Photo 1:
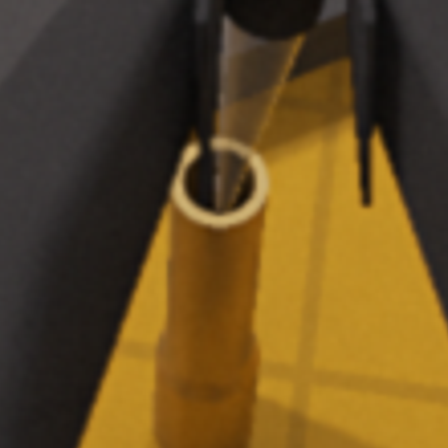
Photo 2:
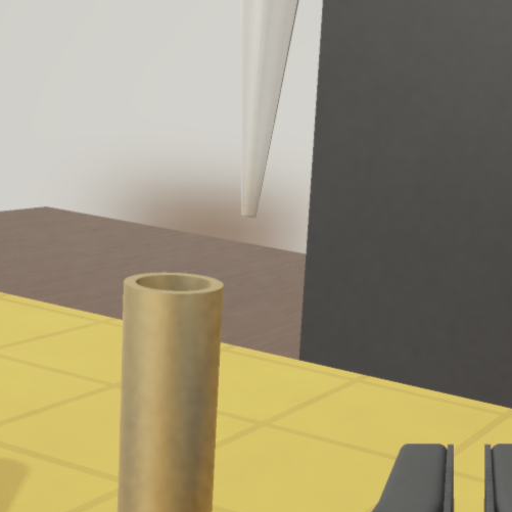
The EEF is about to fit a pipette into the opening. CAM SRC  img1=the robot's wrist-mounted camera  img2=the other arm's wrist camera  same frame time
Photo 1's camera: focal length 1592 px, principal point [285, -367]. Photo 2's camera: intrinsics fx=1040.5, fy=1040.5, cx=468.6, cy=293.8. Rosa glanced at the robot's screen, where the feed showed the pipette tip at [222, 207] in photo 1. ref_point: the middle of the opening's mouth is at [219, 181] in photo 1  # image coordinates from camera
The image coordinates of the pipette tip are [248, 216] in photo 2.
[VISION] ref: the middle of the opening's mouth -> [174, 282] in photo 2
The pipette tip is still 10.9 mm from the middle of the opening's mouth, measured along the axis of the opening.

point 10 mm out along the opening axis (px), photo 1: [222, 138]
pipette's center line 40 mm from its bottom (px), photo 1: [266, 14]
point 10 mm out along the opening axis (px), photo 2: [177, 212]
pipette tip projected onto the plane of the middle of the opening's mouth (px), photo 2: [244, 293]
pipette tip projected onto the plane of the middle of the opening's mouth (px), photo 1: [219, 253]
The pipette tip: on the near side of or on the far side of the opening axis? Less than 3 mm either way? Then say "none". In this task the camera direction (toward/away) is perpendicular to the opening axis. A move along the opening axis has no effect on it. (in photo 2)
near side
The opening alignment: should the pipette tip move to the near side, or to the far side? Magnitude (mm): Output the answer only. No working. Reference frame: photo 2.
far side, 5 mm
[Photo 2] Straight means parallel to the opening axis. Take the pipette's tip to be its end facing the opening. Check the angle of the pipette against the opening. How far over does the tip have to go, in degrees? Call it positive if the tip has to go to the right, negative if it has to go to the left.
+3°
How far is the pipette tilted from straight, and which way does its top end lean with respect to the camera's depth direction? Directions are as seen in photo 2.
4 degrees, top end away from the camera
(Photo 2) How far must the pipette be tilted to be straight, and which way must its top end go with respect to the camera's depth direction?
4 degrees, top end toward the camera
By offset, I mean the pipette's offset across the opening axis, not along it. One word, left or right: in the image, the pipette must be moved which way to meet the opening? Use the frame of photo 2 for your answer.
left
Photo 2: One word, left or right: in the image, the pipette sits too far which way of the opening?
right
